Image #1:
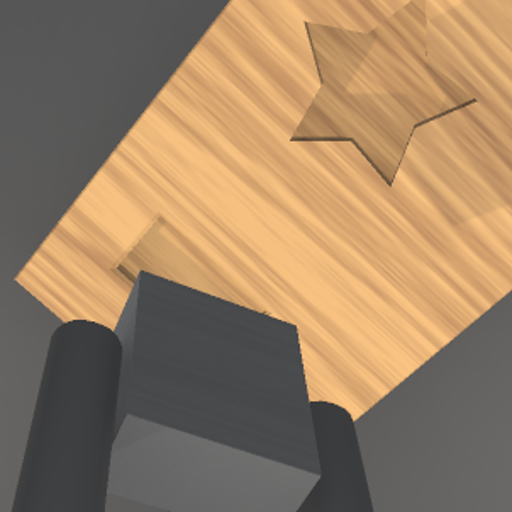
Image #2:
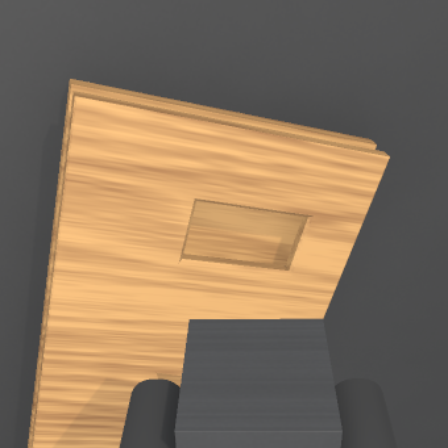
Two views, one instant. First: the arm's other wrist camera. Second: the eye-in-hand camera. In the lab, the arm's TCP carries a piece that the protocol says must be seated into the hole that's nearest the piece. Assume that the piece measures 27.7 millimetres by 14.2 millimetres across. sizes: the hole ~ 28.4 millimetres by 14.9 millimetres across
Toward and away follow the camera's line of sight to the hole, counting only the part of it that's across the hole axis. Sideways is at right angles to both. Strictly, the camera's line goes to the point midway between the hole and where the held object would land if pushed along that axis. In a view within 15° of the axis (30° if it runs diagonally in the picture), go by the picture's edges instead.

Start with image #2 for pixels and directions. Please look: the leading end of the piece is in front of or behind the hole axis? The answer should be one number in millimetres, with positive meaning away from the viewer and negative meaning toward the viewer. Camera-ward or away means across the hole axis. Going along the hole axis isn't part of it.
5.0
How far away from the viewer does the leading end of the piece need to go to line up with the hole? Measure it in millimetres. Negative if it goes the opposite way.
-5.0
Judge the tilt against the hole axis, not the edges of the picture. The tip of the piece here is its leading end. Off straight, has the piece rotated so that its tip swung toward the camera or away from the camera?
Away from the camera
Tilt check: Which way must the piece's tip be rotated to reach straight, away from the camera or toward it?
The tip must be rotated 11° toward the camera.
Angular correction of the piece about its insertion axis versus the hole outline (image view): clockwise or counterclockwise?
clockwise
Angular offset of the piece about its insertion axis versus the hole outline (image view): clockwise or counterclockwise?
counterclockwise
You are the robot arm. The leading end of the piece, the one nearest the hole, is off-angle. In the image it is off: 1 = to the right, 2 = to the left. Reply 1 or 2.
1
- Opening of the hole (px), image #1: [189, 291]
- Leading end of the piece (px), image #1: [203, 331]
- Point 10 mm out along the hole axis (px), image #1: [177, 309]
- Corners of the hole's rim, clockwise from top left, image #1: [159, 217], [265, 313], [218, 360], [114, 269]
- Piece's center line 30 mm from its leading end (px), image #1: [204, 452]
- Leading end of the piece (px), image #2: [255, 347]
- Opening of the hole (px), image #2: [246, 239]
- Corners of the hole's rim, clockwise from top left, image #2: [197, 202], [309, 218], [290, 272], [183, 260]
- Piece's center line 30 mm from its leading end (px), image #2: [257, 440]
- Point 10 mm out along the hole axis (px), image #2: [258, 260]
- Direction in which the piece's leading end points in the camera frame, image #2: [0.02, -0.61, 0.79]
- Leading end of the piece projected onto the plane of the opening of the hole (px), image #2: [220, 273]
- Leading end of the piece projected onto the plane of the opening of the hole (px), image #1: [236, 271]
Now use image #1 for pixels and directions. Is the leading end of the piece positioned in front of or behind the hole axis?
In front
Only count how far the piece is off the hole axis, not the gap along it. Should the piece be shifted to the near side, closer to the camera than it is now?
No
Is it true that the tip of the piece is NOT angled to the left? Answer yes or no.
no
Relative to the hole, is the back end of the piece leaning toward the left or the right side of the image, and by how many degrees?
Toward the right side, 16 degrees
